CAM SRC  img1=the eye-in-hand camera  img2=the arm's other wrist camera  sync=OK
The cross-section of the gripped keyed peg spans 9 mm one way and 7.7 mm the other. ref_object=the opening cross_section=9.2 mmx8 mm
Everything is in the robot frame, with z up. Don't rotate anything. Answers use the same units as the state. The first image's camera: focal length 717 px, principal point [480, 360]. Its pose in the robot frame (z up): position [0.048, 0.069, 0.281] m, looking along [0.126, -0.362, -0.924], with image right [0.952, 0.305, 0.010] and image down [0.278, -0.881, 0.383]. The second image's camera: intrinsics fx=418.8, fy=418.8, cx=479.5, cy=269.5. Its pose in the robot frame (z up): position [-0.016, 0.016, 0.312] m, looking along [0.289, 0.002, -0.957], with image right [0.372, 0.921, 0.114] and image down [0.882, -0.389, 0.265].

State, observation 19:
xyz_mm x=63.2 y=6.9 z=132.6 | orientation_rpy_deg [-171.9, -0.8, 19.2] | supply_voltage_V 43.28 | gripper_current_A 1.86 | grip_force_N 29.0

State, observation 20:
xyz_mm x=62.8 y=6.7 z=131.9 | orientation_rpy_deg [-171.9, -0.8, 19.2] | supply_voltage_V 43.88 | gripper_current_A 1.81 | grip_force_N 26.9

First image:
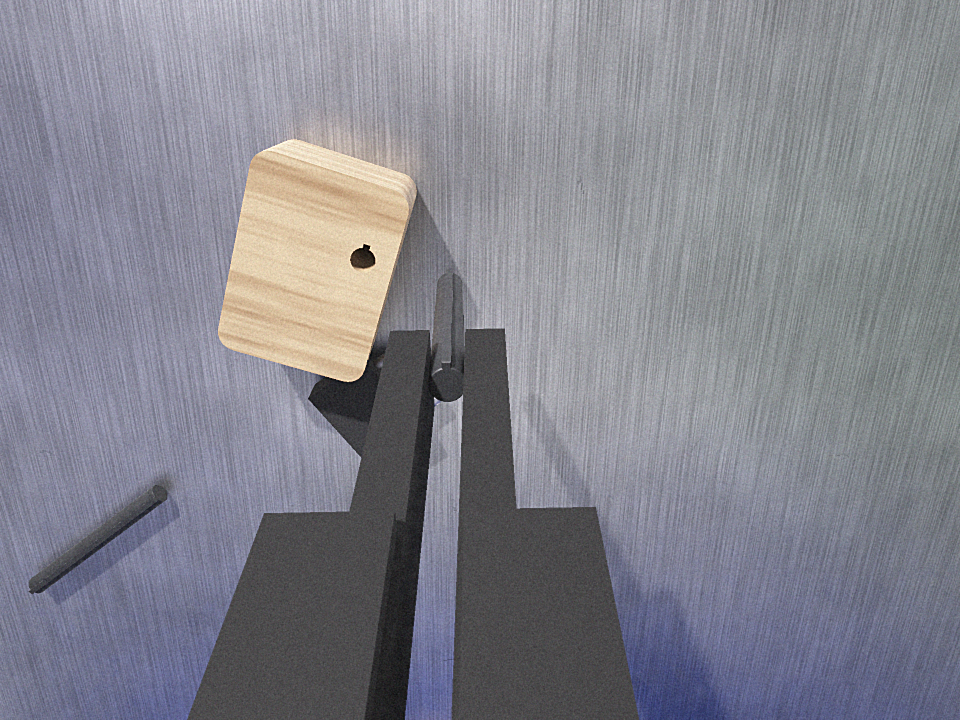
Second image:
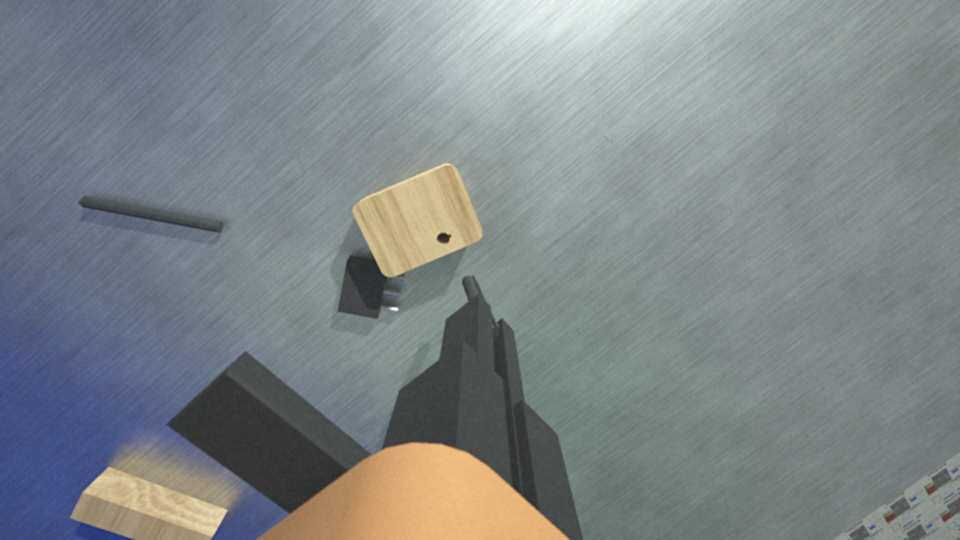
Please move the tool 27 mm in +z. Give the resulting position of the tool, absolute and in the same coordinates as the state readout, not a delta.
x=62.8 y=6.7 z=158.9
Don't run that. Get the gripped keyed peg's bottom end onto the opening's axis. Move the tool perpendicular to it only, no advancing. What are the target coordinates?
x=35.0 y=2.7 z=131.9
